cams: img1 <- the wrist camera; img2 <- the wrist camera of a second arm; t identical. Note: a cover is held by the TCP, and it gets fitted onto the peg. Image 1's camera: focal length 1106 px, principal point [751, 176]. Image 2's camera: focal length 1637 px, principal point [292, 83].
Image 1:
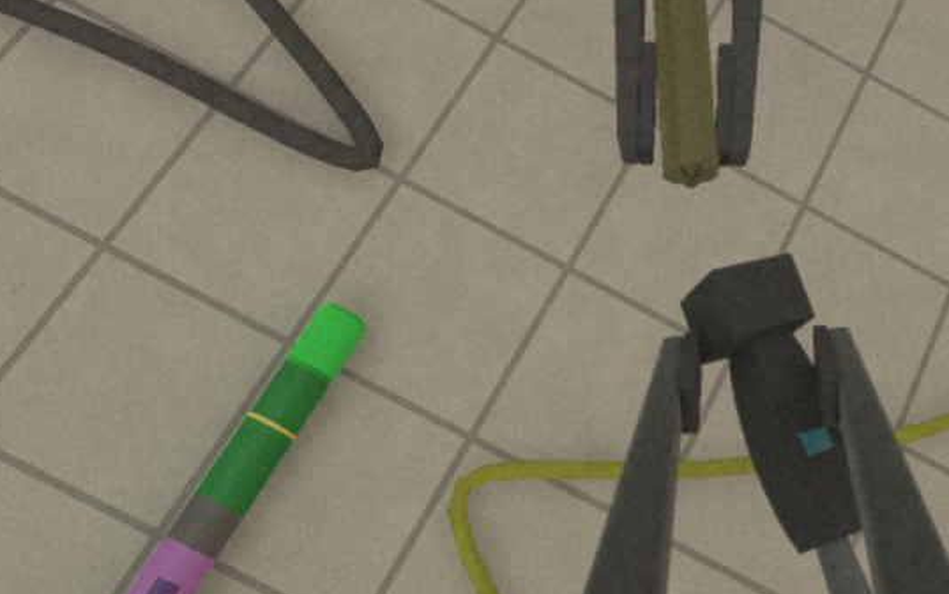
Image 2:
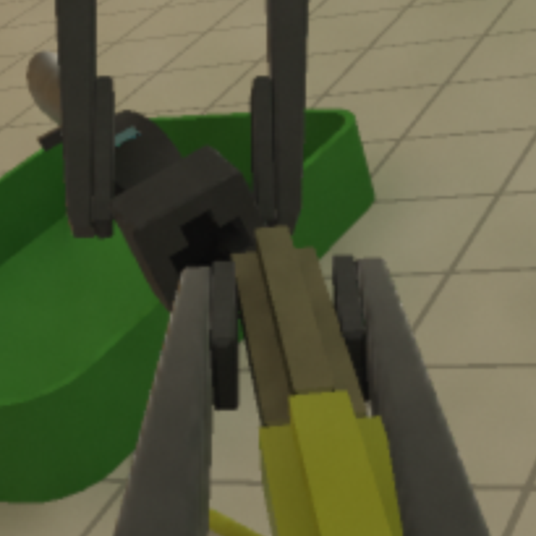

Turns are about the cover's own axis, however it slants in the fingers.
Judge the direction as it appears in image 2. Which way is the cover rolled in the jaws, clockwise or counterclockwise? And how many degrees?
counterclockwise, 25.4°

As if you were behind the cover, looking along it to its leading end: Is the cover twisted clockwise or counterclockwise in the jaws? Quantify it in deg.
clockwise, 25.4°

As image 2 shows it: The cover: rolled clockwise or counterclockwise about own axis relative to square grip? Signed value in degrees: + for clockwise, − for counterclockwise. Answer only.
-25.4
